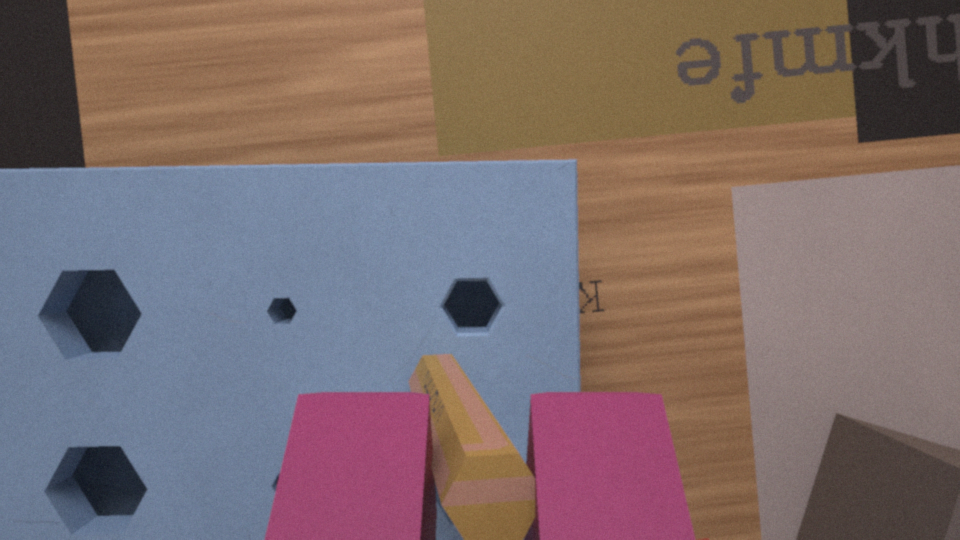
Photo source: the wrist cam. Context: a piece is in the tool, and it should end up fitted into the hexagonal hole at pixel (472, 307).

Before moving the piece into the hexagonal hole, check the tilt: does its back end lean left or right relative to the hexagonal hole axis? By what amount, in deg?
Right, 7°

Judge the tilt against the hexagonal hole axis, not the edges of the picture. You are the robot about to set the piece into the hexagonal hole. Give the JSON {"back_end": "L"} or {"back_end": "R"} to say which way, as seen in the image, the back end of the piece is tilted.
{"back_end": "R"}

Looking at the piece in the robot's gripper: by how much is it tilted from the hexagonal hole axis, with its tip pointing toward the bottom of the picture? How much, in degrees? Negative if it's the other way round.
-1

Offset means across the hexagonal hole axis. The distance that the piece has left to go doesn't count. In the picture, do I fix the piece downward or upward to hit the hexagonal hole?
Fix it upward in the picture.
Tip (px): (437,379)
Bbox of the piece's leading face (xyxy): [410, 353, 465, 405]
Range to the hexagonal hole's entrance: 11.0 cm
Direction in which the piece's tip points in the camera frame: [-0.14, -0.05, 0.99]

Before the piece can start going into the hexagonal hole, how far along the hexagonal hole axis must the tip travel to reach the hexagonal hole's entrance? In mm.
Can't tell exactly from nearly end-on: roughly 0 to 9 mm. A look from the side would help.
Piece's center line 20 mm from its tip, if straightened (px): (431,409)
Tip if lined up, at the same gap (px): (472,307)
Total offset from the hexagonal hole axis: 11 mm
